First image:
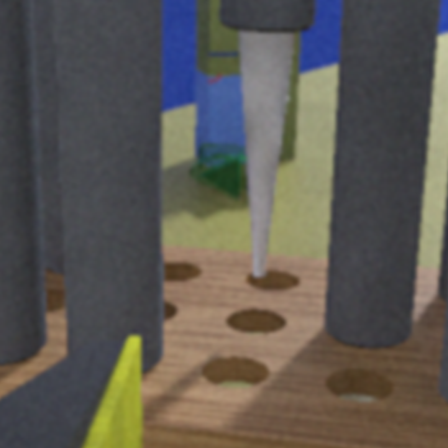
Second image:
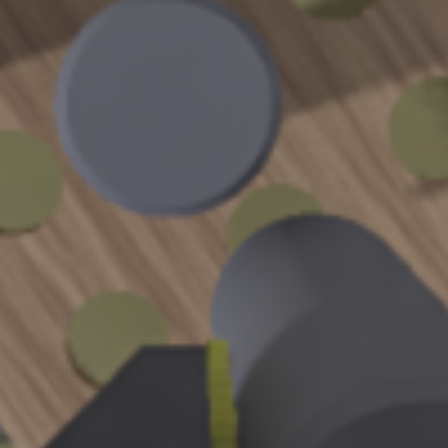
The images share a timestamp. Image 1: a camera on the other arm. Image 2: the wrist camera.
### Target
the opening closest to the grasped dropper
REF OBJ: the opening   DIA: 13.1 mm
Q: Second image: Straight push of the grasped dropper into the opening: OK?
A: Yes. It's lined up and straight, so slide it straight in.
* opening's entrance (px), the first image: [256, 321]
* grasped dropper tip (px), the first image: [259, 274]
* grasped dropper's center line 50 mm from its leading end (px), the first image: [266, 35]
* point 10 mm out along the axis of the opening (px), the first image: [257, 277]
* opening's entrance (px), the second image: [279, 236]
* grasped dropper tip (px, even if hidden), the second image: [281, 245]
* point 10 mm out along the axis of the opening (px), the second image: [283, 246]
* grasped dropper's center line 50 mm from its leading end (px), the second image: [311, 311]
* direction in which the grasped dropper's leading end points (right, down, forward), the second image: [0.00, -0.06, 1.00]
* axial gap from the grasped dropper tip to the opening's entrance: 11 mm
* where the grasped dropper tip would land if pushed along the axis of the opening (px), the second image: [277, 235]
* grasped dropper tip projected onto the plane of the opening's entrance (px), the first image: [257, 321]
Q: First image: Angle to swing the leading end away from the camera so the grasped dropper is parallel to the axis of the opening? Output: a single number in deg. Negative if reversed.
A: 0
